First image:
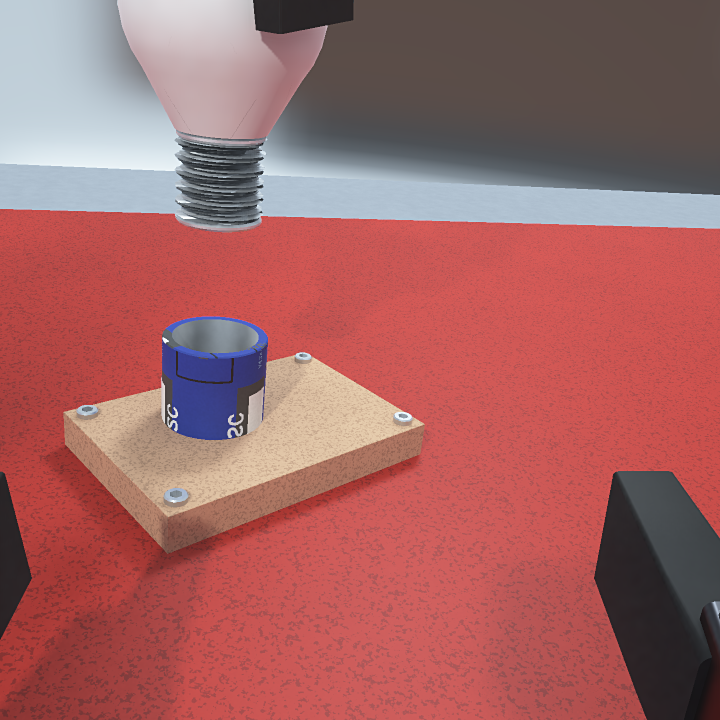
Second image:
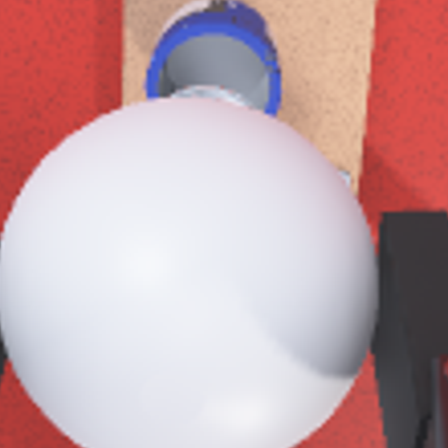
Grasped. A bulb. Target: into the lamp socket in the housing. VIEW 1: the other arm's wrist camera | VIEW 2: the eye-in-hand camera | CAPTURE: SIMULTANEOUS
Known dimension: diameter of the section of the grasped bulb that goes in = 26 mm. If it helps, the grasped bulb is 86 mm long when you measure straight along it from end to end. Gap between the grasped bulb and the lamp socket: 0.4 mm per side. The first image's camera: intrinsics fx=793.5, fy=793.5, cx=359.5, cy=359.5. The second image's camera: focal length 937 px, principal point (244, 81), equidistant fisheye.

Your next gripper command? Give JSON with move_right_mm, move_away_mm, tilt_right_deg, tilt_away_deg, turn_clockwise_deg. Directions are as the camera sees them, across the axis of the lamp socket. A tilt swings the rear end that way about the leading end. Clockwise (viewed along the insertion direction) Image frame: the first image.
{"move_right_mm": 0.3, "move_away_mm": -0.2, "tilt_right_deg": 0, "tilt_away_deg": 0, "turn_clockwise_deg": 0}
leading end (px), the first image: (218, 221)
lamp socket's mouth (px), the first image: (215, 335)
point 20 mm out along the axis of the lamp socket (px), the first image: (217, 274)
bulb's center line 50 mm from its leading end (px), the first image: (224, 39)
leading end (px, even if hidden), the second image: (206, 143)
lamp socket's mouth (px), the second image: (213, 88)
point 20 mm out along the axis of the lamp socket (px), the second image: (210, 116)
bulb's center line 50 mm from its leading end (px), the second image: (190, 260)
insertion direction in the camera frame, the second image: [0.00, -0.29, 0.96]
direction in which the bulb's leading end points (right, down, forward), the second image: [0.01, -0.29, 0.96]
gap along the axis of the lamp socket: 36.5 mm
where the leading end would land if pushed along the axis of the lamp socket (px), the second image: (212, 89)
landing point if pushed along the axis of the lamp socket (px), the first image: (214, 335)
